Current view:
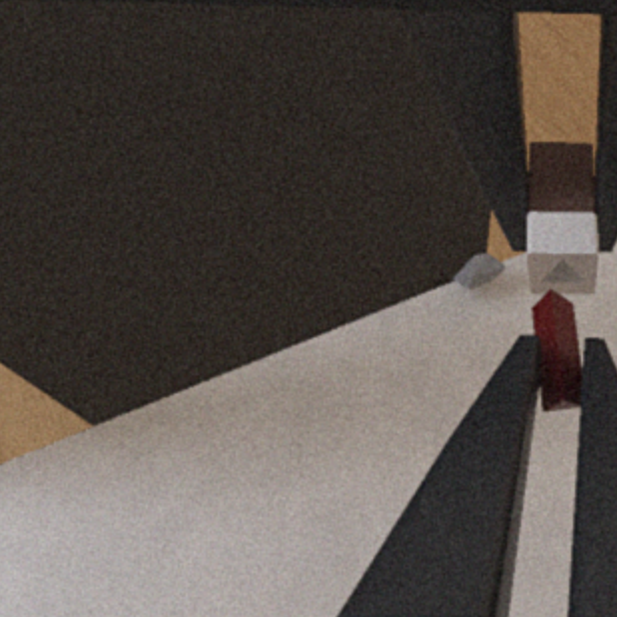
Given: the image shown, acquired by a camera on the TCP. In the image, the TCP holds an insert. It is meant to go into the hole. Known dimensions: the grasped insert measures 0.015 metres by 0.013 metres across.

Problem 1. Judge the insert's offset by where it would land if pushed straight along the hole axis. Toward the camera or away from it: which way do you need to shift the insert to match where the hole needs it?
Toward
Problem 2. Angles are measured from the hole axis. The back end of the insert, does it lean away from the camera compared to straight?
Yes
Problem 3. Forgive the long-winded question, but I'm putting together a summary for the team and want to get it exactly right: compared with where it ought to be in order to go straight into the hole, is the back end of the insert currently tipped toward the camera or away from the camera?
Away
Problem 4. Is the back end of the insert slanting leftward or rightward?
It slants rightward.
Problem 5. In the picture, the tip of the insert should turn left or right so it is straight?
right
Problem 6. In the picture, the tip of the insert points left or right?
left
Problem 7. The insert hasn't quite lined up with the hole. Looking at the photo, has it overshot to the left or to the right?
It has overshot to the left.
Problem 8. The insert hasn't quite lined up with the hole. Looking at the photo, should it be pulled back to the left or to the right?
It should be pulled back to the right.
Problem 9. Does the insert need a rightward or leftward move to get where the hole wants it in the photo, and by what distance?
Rightward, 4 mm
